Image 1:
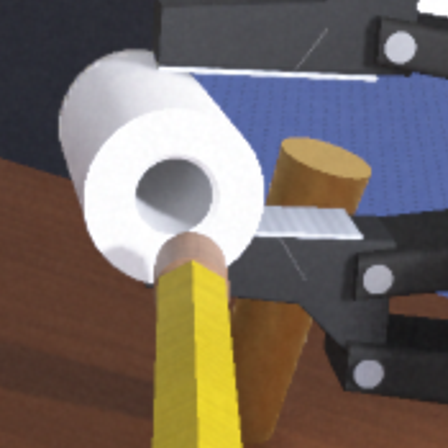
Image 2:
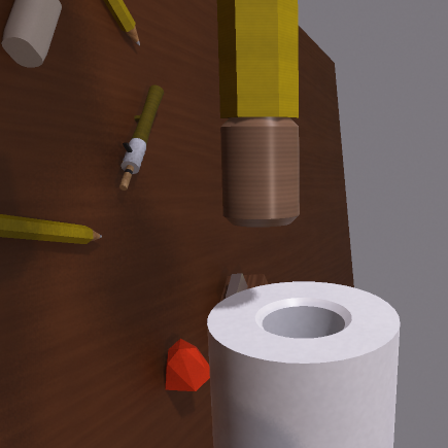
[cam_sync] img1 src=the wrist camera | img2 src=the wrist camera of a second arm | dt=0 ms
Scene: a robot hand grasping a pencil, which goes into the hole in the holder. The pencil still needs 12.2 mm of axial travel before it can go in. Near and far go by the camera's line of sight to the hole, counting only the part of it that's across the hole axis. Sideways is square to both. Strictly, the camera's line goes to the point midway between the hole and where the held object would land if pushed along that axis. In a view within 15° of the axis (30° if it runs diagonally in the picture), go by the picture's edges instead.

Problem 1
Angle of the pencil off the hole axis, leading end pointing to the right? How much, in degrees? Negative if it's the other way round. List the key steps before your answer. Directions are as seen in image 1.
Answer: Leading end at (190, 264)
50 mm back along its center line: (195, 433)
If it were straight, that would be at (275, 431)
The difference has a component of 71.3 px to the left
At about 10.8 px/mm, that's 71.3 / 10.8 = 6.6 mm
Its tail end leans asin(6.6 / 50) = 8° that way, so its leading end points to the right
Answer: +8

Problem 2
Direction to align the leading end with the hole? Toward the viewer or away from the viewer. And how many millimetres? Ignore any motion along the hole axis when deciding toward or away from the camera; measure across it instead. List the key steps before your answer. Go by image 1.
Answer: Image 1: leading end at (190, 264), hole at (174, 198)
Image 2: leading end at (261, 223), hole at (303, 316)
Let g be the gap along the axis, d the offset away from image 1's camera, and s the offset to the right in image 1
s ≈ -2.1 mm
In image 1 it looks 8.0 mm out along the axis: 0.31 g + 0.95 d + 0.02 s = 8.0
In image 2 it looks 10.9 mm out along the axis: 0.91 g - 0.21 d - 0.36 s = 10.9
Solving: g = 12.2 mm, d = 4.5 mm
Answer: toward, 4.5 mm

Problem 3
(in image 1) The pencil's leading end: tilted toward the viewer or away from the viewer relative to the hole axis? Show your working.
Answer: Leading end at (190, 264)
50 mm back along its center line: (195, 433)
If it were straight, that would be at (275, 431)
The difference has a component of 33.6 px toward the viewer
At about 9.84 px/mm, that's 33.6 / 9.84 = 3.4 mm
Its tail end leans asin(3.4 / 50) = 4° that way, so its leading end points away from the viewer
Answer: away
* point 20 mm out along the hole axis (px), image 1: (199, 244)
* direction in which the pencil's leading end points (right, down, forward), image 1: [-0.01, -0.25, 0.97]
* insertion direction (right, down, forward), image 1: [-0.15, -0.25, 0.96]
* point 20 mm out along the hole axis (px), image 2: (303, 157)
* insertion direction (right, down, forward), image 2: [0.00, 0.95, 0.31]
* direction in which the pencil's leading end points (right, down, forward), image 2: [0.01, 0.99, 0.17]
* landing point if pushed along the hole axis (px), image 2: (263, 318)
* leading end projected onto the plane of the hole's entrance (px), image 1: (175, 235)

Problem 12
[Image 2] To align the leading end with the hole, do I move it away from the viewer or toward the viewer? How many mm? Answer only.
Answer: away, 0.3 mm

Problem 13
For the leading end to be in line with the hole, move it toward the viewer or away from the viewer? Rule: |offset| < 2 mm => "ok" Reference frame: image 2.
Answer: ok
